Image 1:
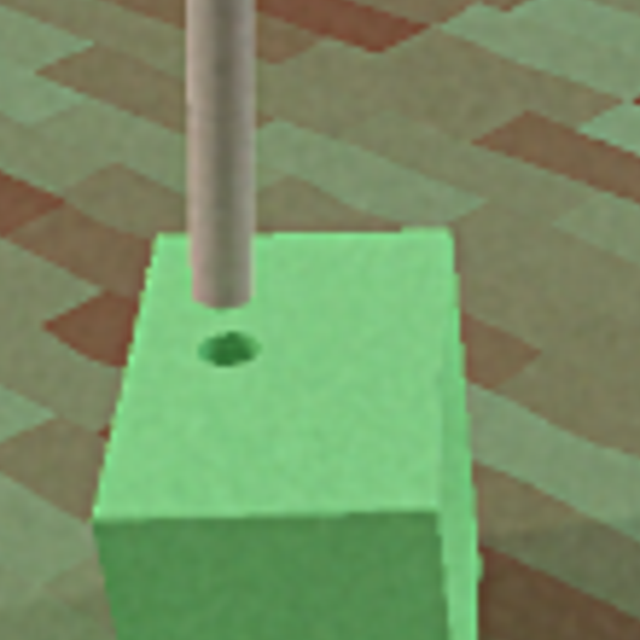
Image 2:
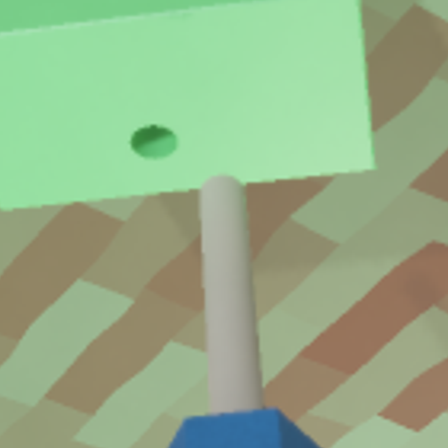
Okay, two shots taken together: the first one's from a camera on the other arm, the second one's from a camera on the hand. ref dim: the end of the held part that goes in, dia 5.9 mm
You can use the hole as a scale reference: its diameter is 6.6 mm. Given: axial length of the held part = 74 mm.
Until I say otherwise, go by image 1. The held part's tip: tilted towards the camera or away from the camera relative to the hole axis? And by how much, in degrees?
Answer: Away, 3°
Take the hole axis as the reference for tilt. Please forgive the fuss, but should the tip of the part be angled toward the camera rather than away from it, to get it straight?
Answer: Yes
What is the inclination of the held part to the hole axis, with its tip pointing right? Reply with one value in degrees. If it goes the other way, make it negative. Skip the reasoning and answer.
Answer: -7
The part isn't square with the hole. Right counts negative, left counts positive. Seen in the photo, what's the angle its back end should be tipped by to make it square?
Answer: 7°
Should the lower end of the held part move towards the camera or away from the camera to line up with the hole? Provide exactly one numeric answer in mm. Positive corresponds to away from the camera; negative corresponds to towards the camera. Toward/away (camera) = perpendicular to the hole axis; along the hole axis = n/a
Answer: 9.4
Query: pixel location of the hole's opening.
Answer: (229, 349)
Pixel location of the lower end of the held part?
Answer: (221, 295)
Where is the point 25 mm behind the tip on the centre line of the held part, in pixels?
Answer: (219, 58)
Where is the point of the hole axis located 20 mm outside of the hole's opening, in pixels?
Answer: (201, 174)
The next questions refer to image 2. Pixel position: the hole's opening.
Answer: (154, 142)
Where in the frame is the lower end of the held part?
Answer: (222, 191)
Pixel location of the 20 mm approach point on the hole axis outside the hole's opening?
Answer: (153, 257)
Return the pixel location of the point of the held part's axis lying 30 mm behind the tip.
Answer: (234, 368)
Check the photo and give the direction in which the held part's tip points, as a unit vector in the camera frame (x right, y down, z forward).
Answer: [0.02, -0.50, 0.86]
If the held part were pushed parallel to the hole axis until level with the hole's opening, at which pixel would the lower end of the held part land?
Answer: (218, 126)
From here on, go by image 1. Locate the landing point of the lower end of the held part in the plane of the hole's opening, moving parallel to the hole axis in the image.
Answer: (237, 397)
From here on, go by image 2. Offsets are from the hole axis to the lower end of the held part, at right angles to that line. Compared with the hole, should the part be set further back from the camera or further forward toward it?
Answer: Further back
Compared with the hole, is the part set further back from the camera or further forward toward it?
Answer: Further forward
